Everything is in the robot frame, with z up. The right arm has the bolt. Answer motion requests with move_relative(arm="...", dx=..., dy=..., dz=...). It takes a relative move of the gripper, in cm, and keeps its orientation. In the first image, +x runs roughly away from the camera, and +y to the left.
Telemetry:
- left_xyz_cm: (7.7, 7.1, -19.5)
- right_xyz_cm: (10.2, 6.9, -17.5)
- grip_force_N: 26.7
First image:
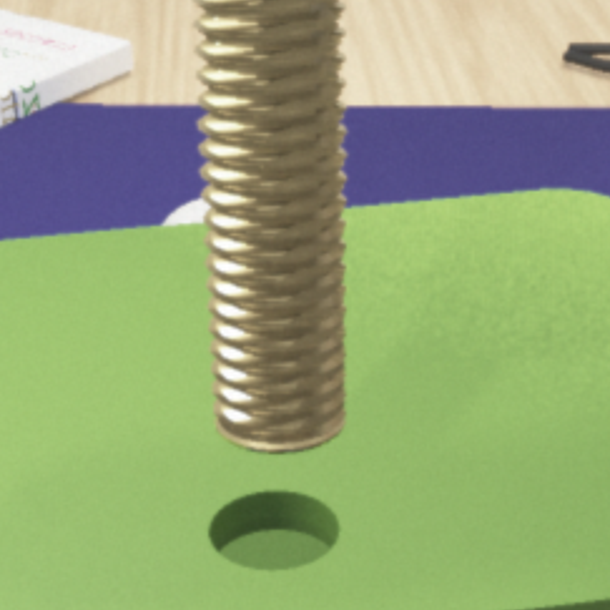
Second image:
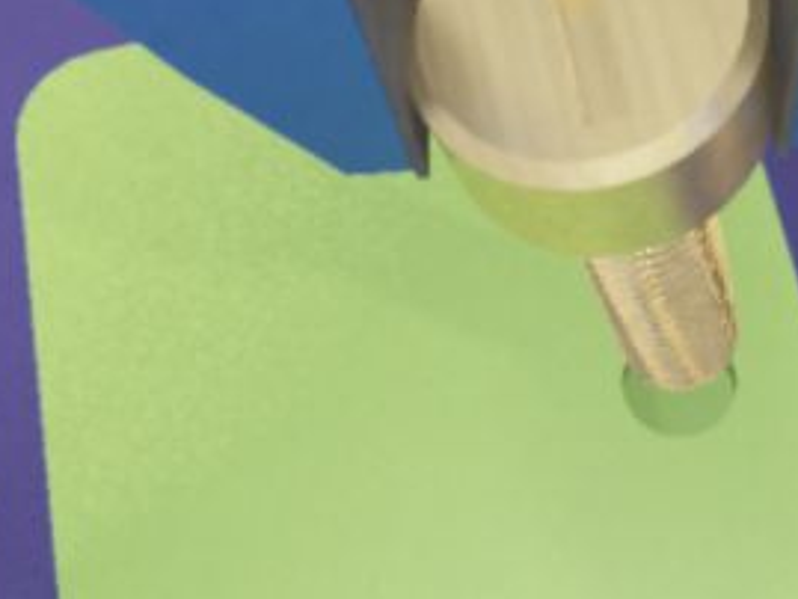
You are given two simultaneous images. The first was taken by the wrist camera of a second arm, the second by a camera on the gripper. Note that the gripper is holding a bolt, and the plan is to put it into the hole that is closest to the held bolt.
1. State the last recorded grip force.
26.7 N
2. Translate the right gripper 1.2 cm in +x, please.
move_relative(arm="right", dx=1.2, dy=0.0, dz=0.0)
